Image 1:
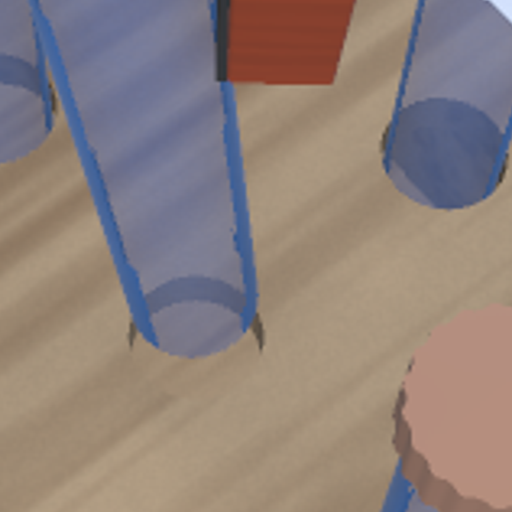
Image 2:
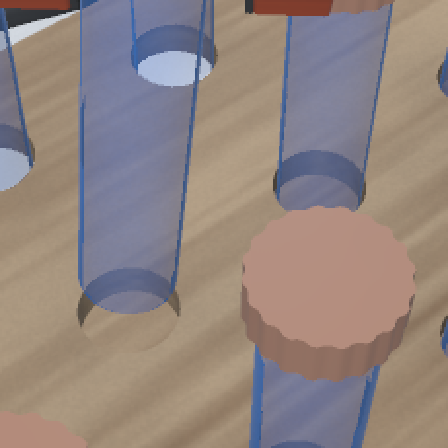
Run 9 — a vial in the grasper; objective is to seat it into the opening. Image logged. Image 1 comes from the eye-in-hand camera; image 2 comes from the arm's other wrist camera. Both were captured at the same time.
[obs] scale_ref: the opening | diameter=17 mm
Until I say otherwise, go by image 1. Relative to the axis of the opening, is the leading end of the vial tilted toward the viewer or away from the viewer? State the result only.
Away
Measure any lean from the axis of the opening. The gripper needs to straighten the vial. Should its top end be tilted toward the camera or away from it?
away
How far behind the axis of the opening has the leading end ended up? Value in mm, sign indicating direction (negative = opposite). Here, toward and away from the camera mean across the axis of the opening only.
0.5
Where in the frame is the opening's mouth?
(196, 336)
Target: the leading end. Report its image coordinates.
(194, 299)
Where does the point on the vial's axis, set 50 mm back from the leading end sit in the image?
(148, 93)
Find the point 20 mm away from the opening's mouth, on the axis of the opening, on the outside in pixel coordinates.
(198, 260)
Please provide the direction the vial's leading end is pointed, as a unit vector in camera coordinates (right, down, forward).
[0.04, 0.28, 0.96]
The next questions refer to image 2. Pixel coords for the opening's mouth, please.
(129, 309)
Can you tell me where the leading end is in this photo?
(127, 279)
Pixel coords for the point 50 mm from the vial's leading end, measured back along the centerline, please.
(142, 24)
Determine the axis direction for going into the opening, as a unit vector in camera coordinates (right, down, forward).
[-0.05, 0.58, 0.82]
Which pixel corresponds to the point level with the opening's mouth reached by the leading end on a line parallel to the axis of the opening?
(131, 311)
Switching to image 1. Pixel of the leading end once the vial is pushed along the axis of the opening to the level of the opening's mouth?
(193, 332)
